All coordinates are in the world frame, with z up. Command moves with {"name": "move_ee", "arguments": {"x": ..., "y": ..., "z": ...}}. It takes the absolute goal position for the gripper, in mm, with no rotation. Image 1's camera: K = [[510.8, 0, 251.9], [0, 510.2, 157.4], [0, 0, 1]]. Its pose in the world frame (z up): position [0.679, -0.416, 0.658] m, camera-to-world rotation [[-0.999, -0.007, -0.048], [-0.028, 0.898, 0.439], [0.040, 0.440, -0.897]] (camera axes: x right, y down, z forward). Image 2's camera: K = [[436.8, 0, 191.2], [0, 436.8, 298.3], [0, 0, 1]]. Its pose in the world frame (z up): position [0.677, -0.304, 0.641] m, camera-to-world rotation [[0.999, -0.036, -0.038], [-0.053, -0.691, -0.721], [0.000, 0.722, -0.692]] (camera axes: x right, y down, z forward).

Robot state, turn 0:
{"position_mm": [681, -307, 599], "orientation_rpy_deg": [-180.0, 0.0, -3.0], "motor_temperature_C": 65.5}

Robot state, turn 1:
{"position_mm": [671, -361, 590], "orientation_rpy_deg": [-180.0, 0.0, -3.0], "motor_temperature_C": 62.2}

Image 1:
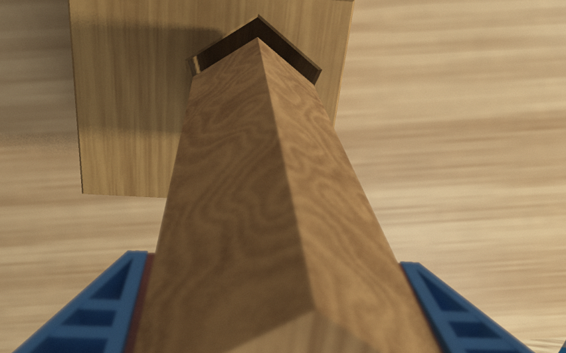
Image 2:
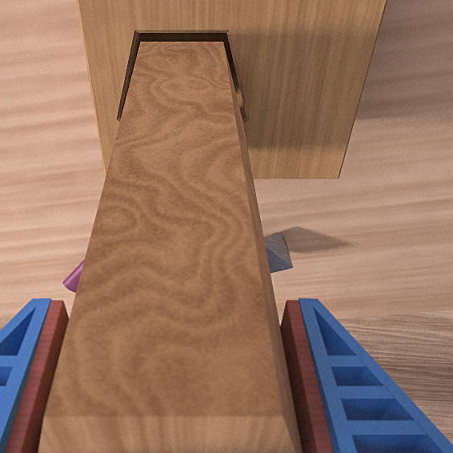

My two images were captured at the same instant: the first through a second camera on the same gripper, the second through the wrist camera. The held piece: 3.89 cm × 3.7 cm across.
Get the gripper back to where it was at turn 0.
{"name": "move_ee", "arguments": {"x": 681, "y": -307, "z": 599}}

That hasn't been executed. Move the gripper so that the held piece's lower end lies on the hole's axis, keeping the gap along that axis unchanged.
{"name": "move_ee", "arguments": {"x": 671, "y": -363, "z": 590}}
